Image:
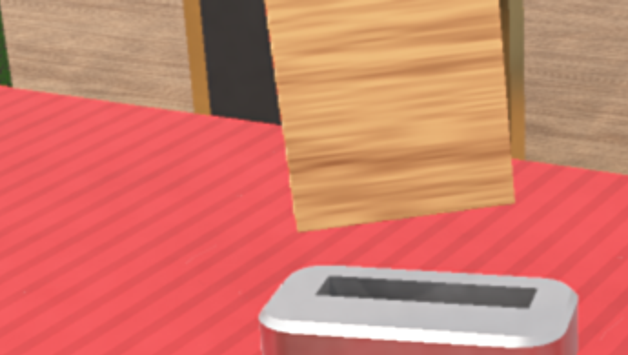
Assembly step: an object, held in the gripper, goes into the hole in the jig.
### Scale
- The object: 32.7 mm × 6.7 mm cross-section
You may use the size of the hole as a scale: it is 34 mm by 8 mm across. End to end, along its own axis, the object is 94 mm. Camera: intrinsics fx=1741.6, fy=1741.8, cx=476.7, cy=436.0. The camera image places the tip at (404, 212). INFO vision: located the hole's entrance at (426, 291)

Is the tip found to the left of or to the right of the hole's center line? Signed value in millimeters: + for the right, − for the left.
-2.8

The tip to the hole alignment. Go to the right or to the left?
Right

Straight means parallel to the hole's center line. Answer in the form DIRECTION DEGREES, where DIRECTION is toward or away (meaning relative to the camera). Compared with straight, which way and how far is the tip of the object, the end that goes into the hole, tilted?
toward 3

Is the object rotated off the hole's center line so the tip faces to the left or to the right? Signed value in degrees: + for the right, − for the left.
4

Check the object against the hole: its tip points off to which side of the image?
Right

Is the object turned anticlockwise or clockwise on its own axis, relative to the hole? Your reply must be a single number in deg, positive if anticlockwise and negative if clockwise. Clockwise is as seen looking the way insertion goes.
21

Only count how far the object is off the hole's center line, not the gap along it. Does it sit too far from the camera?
No.

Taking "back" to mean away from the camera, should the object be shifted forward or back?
back
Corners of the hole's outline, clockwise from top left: (328, 275), (538, 288), (529, 308), (314, 295)
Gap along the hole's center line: 14.6 mm
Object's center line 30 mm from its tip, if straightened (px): (395, 13)
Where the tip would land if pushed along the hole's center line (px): (408, 301)
